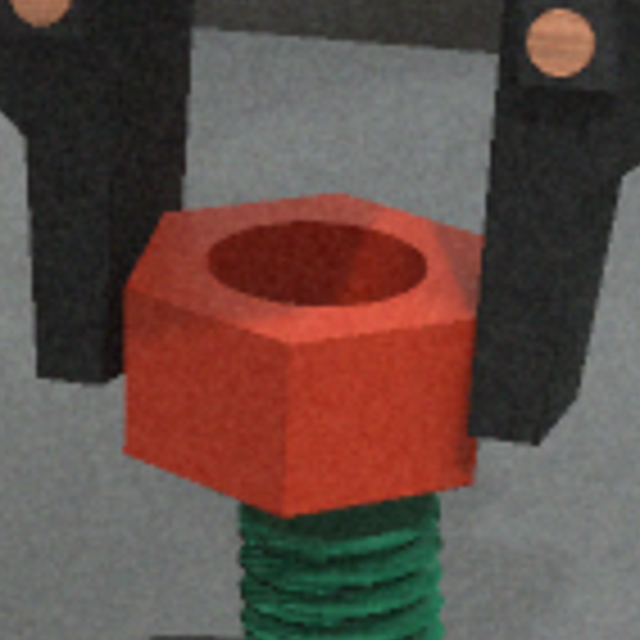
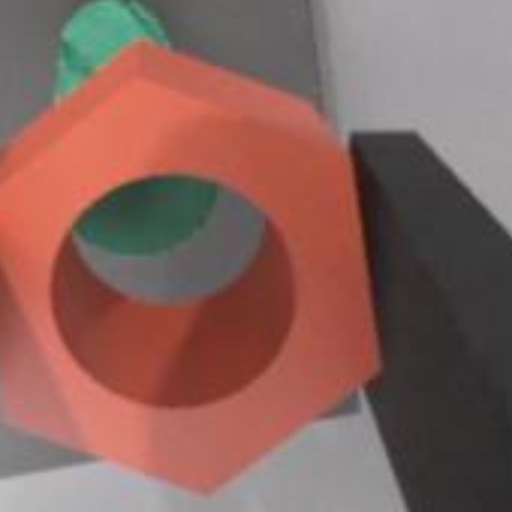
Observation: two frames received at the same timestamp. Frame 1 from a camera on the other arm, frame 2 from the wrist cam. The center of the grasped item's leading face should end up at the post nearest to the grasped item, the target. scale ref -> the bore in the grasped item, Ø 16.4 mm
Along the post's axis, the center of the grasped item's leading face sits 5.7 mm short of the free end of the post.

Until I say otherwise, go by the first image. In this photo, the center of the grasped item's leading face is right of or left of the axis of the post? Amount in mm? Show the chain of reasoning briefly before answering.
Leading end at (310, 427), post at (338, 499)
Gap along the axis ≈ 5.7 mm
Pushed straight on, it lands at (312, 496)
Its miss has a component of 26.7 px left
Scale that way ≈ 13.14 px/mm
Offset = 26.7 / 13.14 = 2.0 mm
Answer: left, 2.0 mm

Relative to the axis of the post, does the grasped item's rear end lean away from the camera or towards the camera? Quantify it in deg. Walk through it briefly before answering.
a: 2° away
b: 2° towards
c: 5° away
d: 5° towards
If it were straight, the grasped item would be seen about 68° from end-on
It's seen about 63° from end-on
Its rear end leans 68 - 63 = 5° towards the camera, so its leading end points away from the camera
Answer: d

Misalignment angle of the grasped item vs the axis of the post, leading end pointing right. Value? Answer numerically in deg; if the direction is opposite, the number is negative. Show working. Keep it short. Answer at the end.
Leading end at (310, 427)
10 mm back along its center line: (315, 306)
If it were straight, that would be at (306, 303)
The difference has a component of 8.4 px right
At about 13.45 px/mm, that's 8.4 / 13.45 = 0.6 mm
Its rear end leans asin(0.6 / 10) = 3° that way, so its leading end points left
Answer: -3

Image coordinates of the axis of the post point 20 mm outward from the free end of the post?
(332, 250)

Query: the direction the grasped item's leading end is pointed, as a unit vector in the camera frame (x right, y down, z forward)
[-0.05, 0.94, 0.33]

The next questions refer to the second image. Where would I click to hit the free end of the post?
(136, 181)

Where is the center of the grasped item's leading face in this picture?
(167, 210)

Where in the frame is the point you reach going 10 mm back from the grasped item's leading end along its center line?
(171, 267)

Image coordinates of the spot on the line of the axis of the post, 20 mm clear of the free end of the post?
(158, 309)

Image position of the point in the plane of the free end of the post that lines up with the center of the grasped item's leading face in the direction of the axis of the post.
(160, 181)
